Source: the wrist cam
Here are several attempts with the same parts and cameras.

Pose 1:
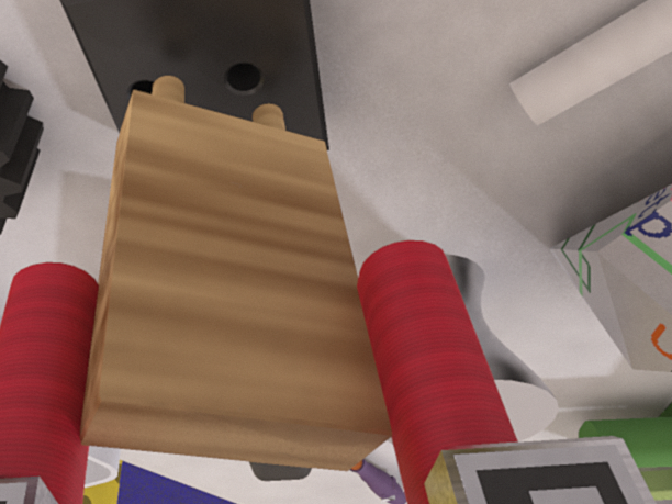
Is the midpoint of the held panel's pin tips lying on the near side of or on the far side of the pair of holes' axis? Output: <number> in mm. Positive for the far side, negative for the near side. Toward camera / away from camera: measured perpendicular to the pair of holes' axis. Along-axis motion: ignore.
-1.4
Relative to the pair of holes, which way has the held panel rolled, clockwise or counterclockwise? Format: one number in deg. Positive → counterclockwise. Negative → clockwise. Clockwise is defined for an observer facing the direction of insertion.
-32.8
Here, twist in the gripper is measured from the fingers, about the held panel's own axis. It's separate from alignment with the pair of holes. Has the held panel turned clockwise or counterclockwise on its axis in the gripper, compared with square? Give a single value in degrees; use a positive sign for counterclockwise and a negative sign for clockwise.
-22.7
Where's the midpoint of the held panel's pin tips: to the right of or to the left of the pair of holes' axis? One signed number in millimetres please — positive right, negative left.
5.1
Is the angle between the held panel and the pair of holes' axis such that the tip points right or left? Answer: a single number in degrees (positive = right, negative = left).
-3.3
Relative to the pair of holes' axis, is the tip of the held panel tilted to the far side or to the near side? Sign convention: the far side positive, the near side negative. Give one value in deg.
0.9
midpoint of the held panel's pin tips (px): (219, 101)
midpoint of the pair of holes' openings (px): (194, 87)
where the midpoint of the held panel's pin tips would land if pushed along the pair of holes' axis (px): (219, 83)
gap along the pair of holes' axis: 5.8 mm

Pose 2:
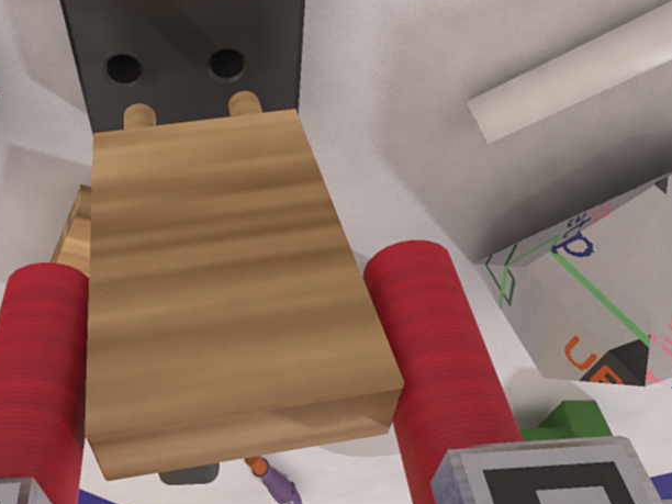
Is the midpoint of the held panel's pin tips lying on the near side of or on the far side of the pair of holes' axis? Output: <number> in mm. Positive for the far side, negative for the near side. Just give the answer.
5.0
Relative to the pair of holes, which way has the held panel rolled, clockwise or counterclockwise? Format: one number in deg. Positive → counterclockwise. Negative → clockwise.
0.3
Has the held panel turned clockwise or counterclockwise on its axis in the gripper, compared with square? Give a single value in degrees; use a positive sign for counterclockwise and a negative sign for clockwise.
0.1
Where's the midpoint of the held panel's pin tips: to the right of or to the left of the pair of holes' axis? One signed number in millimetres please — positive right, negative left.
3.3
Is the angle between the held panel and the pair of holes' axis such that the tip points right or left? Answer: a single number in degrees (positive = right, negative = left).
-5.7
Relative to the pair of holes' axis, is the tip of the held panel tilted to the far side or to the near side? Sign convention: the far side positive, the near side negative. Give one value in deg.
2.2
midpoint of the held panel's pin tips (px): (191, 108)
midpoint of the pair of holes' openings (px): (175, 68)
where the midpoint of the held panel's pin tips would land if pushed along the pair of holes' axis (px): (191, 89)
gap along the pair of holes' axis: 6.4 mm

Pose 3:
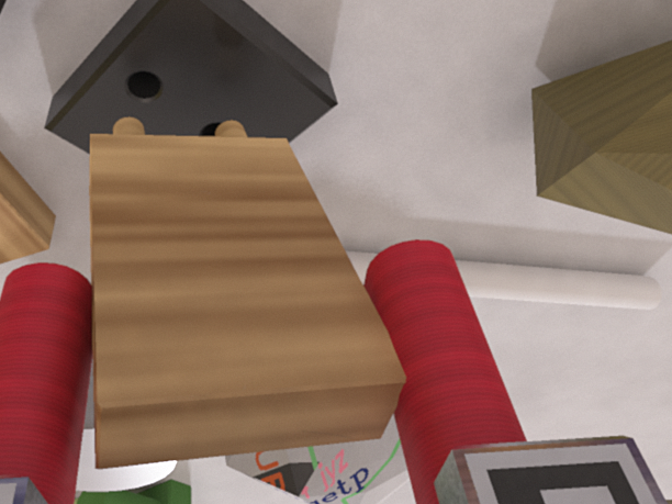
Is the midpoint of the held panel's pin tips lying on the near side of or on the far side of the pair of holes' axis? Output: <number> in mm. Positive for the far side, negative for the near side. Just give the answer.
-3.3
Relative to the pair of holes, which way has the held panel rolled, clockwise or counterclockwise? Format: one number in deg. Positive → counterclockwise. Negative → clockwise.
33.6
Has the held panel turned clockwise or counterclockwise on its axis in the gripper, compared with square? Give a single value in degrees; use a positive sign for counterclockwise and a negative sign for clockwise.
-11.0
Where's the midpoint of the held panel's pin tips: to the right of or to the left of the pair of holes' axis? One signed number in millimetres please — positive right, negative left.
-0.4
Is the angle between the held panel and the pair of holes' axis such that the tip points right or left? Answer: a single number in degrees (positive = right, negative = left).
-7.7
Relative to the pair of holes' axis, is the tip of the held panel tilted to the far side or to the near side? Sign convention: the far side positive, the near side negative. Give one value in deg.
8.1
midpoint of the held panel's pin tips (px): (179, 130)
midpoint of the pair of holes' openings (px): (181, 112)
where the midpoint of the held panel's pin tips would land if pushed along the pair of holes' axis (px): (179, 100)
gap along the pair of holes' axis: 10.3 mm

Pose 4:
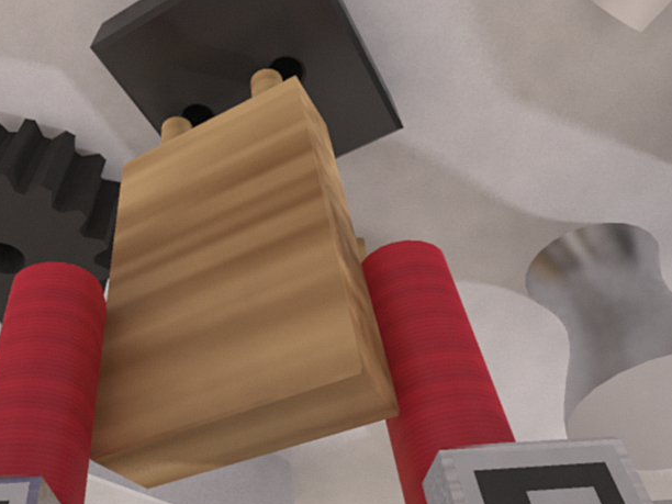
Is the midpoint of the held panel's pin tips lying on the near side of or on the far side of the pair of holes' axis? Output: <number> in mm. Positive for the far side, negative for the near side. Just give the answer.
0.4
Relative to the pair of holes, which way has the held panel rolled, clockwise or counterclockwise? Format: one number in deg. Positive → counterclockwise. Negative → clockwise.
-0.5
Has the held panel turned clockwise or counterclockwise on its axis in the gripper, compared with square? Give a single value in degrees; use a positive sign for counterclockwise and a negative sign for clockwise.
28.7
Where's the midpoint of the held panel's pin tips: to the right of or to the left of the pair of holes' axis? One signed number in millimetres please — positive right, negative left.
-3.8
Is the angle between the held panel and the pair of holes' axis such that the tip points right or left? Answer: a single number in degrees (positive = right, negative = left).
-4.6
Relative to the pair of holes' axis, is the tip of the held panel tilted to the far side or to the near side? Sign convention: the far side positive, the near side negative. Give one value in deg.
-5.9
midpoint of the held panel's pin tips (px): (220, 104)
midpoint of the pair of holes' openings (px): (240, 98)
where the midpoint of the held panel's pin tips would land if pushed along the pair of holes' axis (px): (220, 98)
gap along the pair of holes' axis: 2.5 mm

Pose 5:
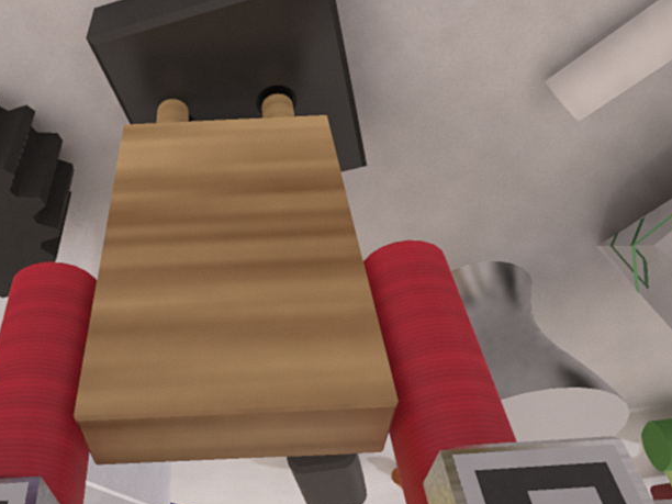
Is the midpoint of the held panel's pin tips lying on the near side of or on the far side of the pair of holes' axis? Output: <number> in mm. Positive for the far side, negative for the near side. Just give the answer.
-2.2
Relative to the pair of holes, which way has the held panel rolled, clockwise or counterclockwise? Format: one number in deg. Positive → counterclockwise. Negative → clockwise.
-14.4
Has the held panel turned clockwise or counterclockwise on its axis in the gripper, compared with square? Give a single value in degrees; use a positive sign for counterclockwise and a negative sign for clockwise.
0.0
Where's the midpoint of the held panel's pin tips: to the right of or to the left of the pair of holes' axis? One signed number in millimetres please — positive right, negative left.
-0.3
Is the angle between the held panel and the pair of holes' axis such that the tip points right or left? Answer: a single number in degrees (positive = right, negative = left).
0.6
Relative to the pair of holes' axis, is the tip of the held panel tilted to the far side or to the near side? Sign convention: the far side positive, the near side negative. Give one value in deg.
0.3
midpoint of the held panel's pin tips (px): (225, 107)
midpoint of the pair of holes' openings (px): (226, 114)
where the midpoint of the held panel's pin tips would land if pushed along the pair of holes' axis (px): (224, 106)
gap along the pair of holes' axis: 0.5 mm
